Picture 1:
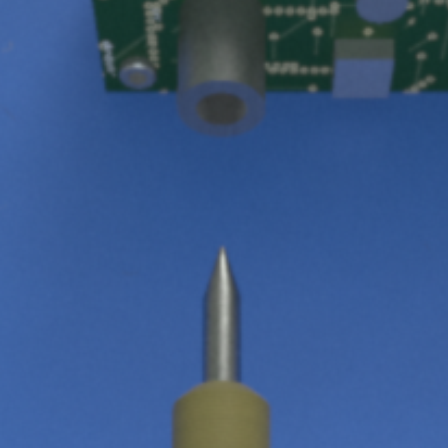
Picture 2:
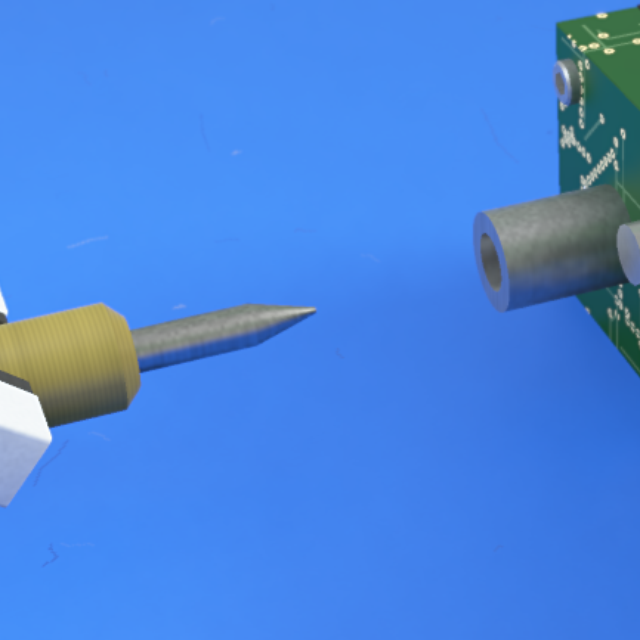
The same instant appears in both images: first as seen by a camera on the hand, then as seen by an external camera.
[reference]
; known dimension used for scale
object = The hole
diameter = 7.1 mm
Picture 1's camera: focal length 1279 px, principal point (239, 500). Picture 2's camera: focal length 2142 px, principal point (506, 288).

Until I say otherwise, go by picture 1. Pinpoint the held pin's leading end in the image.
(222, 248)
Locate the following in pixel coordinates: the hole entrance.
(221, 109)
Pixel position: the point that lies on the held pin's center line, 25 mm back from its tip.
(221, 420)
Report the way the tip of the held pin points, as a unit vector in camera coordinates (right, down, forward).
[0.00, -0.93, 0.36]
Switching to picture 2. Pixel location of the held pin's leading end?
(315, 310)
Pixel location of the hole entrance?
(490, 262)
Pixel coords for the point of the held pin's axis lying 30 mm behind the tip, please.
(56, 369)
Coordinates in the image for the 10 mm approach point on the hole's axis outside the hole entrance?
(410, 280)
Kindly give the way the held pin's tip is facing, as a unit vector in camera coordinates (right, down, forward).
[0.93, -0.22, 0.29]
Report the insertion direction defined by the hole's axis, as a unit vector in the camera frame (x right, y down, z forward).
[0.93, -0.22, 0.29]
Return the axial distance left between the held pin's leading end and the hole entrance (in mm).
21.7 mm
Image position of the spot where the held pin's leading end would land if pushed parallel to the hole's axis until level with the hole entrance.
(491, 269)
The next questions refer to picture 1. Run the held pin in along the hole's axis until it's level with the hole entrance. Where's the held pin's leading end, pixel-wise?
(223, 113)
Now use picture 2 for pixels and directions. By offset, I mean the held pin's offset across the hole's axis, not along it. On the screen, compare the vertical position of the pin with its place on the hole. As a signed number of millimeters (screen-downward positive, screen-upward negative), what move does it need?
-0.8 mm
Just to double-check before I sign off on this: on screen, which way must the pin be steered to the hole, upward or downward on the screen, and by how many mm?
Upward, 0.8 mm
